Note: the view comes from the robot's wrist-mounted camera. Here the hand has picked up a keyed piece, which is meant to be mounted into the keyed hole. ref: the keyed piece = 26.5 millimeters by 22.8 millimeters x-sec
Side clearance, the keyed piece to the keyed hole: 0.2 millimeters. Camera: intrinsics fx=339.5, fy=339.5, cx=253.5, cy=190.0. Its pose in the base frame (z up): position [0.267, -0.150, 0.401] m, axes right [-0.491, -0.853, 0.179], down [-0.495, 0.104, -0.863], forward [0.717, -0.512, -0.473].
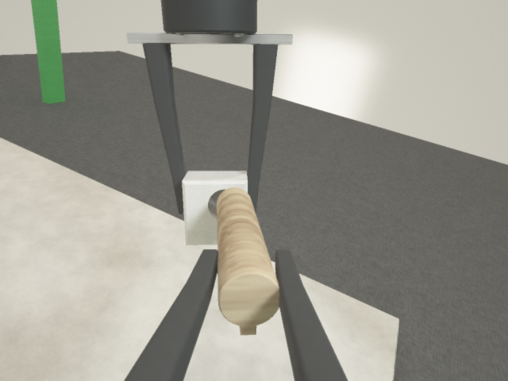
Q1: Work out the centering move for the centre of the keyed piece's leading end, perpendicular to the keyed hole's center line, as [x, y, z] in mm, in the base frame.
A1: [1.8, 5.5, -5.2]
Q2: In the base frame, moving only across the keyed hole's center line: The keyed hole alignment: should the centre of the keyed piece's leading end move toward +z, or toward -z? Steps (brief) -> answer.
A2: Move to the right ≈ -6.1 mm, along [-0.48, -0.88, 0.08]
Move further from the camera ≈ 4.8 mm, along [-0.23, 0.03, -0.97]
z: -6.1 × 0.08 + 4.8 × -0.97 = -5.1 mm
Final answer: -z
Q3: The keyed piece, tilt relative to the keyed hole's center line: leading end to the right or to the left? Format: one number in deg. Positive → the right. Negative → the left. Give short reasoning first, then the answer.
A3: Leading end at (234,203)
50 mm back along its center line: (239,235)
If it were straight, that would be at (233,234)
The difference has a component of 6.2 px to the right
At about 1.94 px/mm, that's 6.2 / 1.94 = 3.2 mm
Its back end leans asin(3.2 / 50) = 4° that way, so its leading end points to the left
Final answer: -4
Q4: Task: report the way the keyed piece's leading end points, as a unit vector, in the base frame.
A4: [0.88, -0.42, -0.22]
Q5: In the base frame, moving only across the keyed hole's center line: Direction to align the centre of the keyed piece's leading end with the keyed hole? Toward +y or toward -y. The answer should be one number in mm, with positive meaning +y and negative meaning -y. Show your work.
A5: Move to the right ≈ -6.1 mm, along [-0.48, -0.88, 0.08]
Move further from the camera ≈ 4.8 mm, along [-0.23, 0.03, -0.97]
y: -6.1 × -0.88 + 4.8 × 0.03 = 5.5 mm
Final answer: +5.5
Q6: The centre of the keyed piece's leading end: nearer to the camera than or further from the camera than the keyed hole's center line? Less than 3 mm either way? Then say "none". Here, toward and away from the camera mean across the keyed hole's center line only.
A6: nearer
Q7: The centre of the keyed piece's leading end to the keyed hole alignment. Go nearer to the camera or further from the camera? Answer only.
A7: further
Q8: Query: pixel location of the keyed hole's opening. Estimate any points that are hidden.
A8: (224,205)
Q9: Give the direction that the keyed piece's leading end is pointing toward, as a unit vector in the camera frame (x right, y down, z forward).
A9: [-0.11, -0.29, 0.95]
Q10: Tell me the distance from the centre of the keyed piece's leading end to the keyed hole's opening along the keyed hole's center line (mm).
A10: 9.0 mm
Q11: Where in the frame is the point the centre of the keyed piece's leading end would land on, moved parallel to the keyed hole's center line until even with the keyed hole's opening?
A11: (234,199)
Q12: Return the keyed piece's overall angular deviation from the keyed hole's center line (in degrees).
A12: 4 degrees
